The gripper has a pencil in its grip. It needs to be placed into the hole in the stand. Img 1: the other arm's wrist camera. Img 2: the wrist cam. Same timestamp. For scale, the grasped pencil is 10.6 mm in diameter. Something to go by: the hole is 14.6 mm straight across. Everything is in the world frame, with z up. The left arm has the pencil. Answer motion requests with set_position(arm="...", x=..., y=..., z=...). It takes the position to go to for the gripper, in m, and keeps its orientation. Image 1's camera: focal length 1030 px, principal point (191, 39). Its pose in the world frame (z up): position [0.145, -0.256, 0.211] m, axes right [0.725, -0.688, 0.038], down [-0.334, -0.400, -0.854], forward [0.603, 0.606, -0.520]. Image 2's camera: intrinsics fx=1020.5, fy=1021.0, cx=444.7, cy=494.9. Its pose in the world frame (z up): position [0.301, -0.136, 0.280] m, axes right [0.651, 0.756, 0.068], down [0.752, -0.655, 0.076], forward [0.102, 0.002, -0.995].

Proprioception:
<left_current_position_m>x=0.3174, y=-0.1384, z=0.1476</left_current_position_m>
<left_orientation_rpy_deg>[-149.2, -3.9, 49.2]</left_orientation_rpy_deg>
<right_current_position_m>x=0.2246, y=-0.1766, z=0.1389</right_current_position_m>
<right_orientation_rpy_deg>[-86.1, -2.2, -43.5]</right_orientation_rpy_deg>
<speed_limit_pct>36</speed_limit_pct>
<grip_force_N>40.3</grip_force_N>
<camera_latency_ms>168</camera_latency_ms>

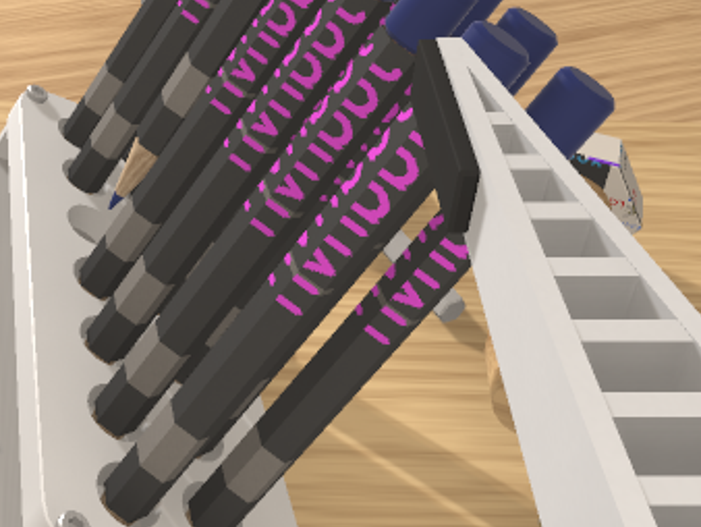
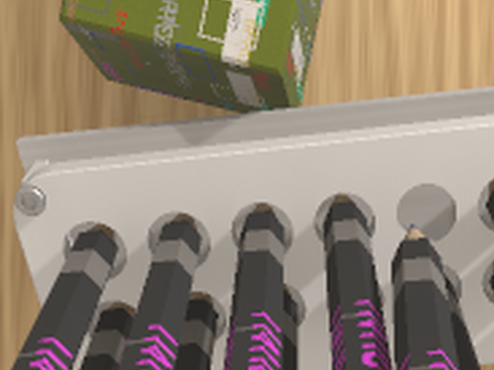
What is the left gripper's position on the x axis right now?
0.3174

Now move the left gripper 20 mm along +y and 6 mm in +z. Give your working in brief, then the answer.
Now at x=0.3174, y=-0.1384, z=0.1476
Move by x=0.0000, y=0.0200, z=0.0060
x: 0.3174 + 0.0000 = 0.3174
y: -0.1384 + 0.0200 = -0.1184
z: 0.1476 + 0.0060 = 0.1536
So: set_position(arm="left", x=0.3174, y=-0.1184, z=0.1536)
